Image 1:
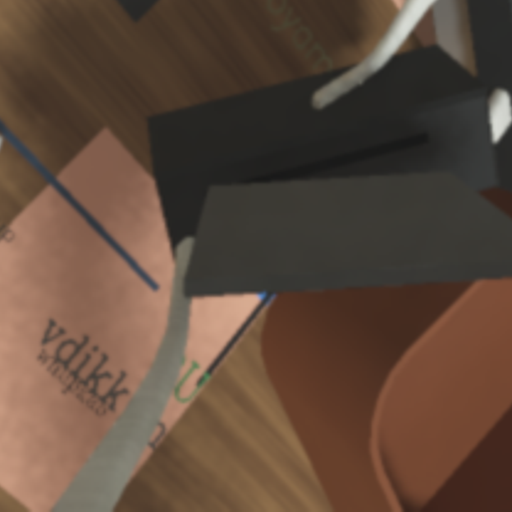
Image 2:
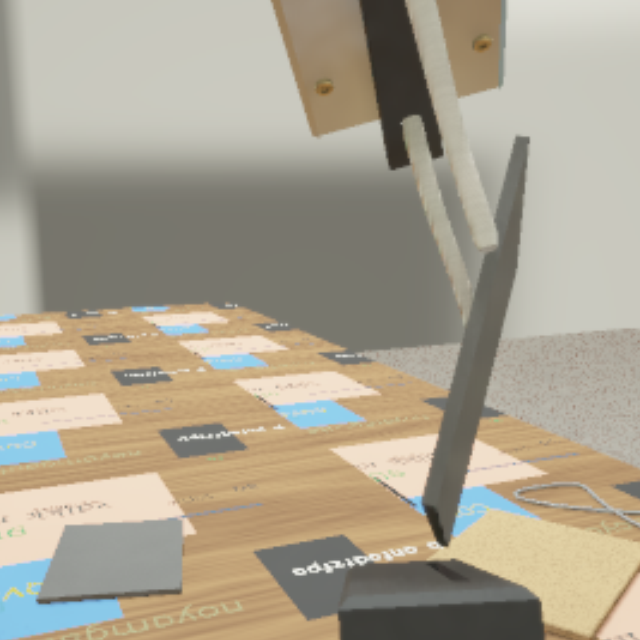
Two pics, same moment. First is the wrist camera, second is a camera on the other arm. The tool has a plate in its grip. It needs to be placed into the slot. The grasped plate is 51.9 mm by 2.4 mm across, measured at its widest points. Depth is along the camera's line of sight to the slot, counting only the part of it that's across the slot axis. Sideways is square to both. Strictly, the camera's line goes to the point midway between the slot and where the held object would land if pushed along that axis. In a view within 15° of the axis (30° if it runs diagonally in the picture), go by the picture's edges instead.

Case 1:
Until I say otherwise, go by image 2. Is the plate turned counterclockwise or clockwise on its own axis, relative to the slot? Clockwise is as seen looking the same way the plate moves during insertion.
clockwise
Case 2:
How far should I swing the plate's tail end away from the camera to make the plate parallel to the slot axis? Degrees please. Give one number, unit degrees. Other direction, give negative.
-8
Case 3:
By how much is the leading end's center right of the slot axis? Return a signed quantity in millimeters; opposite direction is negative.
-0.6
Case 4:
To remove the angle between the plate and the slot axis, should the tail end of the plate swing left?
yes
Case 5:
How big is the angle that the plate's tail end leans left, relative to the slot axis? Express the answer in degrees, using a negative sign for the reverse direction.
-19
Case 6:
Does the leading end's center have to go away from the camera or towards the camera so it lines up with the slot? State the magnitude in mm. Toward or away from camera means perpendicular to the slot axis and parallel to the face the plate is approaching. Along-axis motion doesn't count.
away, 0.4 mm
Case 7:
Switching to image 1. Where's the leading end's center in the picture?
[329, 184]
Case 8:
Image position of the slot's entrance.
[319, 166]
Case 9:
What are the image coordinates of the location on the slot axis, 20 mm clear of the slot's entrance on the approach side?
[344, 214]
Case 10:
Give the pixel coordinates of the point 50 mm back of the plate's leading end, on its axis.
[358, 246]
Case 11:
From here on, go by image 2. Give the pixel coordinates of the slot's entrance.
[443, 570]
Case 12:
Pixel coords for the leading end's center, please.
[436, 529]
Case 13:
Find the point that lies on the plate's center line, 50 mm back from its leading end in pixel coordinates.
[499, 281]
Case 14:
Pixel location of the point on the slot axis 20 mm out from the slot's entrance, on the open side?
[433, 457]
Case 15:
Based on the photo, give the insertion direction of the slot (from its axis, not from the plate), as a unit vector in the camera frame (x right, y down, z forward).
[0.06, 0.97, -0.22]
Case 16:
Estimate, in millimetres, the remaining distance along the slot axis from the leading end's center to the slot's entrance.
7.0 mm
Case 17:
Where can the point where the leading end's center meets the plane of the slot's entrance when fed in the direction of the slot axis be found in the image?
[440, 570]
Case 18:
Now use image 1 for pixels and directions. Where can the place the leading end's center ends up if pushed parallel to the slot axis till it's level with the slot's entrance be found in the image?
[321, 168]
